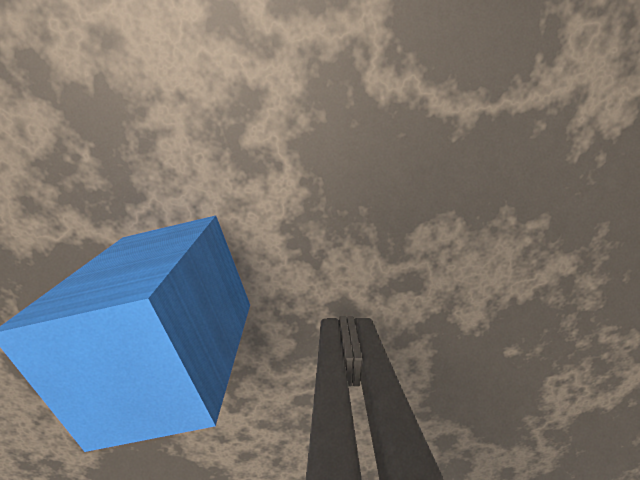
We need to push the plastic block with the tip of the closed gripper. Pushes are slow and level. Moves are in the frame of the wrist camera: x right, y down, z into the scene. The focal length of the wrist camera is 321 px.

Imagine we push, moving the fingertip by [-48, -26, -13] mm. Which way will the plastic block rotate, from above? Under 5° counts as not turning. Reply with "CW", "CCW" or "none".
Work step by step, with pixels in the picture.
The push goes from [345, 328] to [202, 259].
In the picture, it goes mostly left.
The center of mass is at [160, 314]. Projected to the push's height, it's at [176, 292].
The push's line passes above the center of mass.
Pushing left, above the center of mass, turns it counterclockwise.
Answer: CCW

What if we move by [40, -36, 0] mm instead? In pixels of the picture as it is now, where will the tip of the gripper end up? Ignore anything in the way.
[453, 231]
